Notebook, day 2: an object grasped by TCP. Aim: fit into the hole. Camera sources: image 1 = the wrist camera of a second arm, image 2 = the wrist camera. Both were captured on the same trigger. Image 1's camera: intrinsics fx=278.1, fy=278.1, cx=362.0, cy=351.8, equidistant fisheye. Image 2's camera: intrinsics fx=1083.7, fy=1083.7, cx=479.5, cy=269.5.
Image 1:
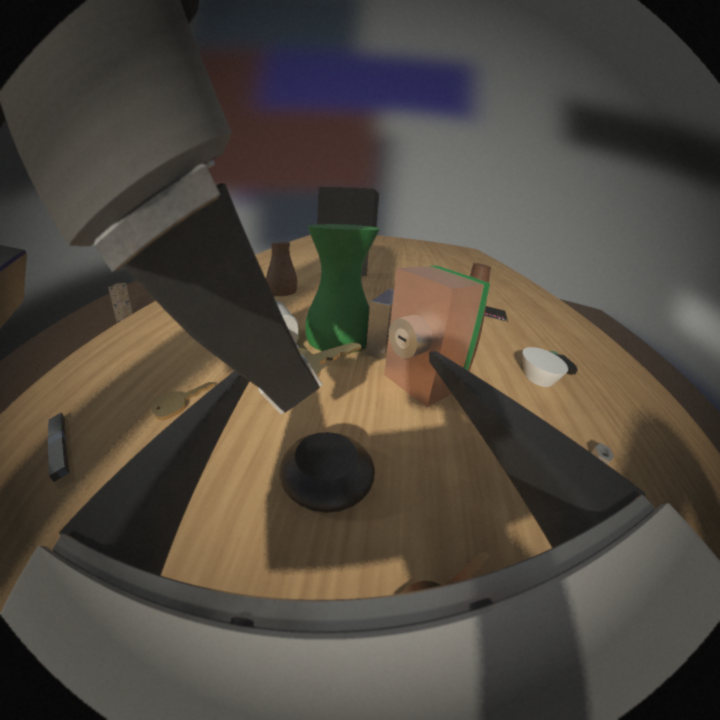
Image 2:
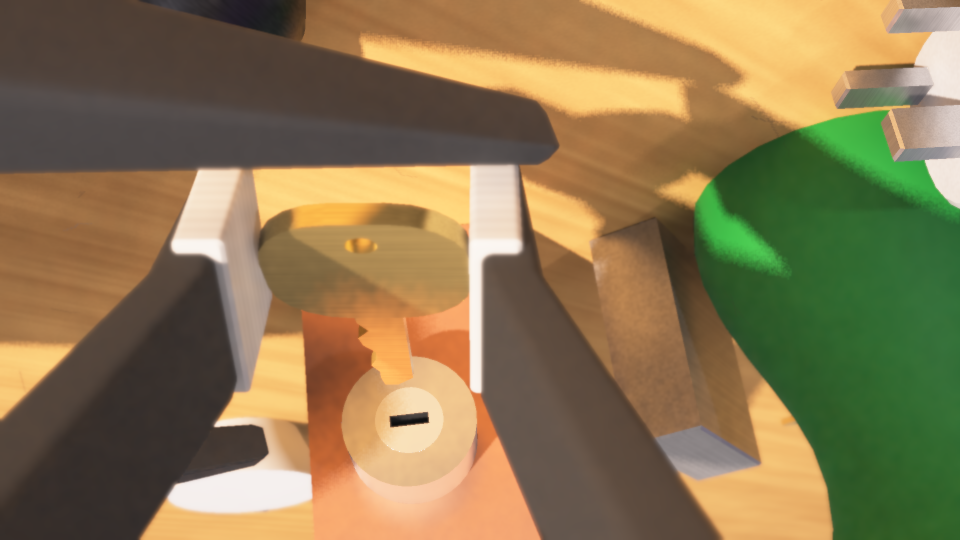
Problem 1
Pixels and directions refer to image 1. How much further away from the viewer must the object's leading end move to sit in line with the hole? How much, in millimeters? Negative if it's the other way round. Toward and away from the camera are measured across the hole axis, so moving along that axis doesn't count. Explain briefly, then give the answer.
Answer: Image 1: tip at (359, 346), hole at (402, 338)
Image 2: tip at (392, 378), hole at (409, 419)
Let g be the gap along the axis, d the offset away from image 1's camera, and s the offset downward in image 1
s ≈ -2.5 mm
In image 1 it looks 23.7 mm out along the axis: 0.76 g + 0.65 d + 0.01 s = 23.7
In image 2 it looks -1.4 mm across the axis (right is positive): 0.88 d - 0.48 s = -1.4
Solving: g = 33.7 mm, d = -3.0 mm
Answer: 3.0
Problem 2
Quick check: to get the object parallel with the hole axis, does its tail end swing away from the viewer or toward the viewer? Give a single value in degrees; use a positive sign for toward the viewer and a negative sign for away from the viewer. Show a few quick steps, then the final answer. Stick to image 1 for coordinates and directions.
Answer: If it were straight, the object would be seen about 58° from end-on
It's seen about 59° from end-on
Its tail end leans 59 - 58 = 1° away from the viewer, so its tip points toward the viewer
Answer: 1
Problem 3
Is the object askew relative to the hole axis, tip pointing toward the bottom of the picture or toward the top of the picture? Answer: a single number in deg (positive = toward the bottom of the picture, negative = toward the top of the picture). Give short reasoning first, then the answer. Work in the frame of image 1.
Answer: Tip at (359, 346)
20 mm back along its center line: (328, 355)
If it were straight, that would be at (328, 355)
The difference has a component of 0.6 px toward the bottom of the picture
At about 1.92 px/mm, that's 0.6 / 1.92 = 0.3 mm
Its tail end leans asin(0.3 / 20) = 1° that way, so its tip points toward the top of the picture
Answer: -1
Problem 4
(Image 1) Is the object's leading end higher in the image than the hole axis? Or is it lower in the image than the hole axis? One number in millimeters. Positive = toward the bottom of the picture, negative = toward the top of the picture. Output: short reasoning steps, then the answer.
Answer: Tip at (359, 346), hole at (402, 338)
Gap along the axis ≈ 34.0 mm
Pushed straight in, it lands at (404, 333)
Its miss has a component of 4.0 px toward the top of the picture
Scale that way ≈ 1.59 px/mm
Offset = 4.0 / 1.59 = 2.5 mm
Answer: -2.5
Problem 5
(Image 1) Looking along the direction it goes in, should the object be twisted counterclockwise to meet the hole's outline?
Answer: Yes.
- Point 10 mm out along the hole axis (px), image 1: (390, 342)
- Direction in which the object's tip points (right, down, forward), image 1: [0.81, -0.26, 0.52]
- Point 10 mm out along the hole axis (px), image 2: (405, 403)
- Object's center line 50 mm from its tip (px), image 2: (360, 232)
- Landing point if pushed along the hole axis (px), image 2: (405, 438)
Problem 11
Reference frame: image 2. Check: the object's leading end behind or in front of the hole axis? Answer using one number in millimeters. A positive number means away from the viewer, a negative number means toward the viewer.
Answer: -3.6
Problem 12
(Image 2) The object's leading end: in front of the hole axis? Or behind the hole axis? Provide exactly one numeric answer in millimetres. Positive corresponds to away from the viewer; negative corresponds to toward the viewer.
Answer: -3.6
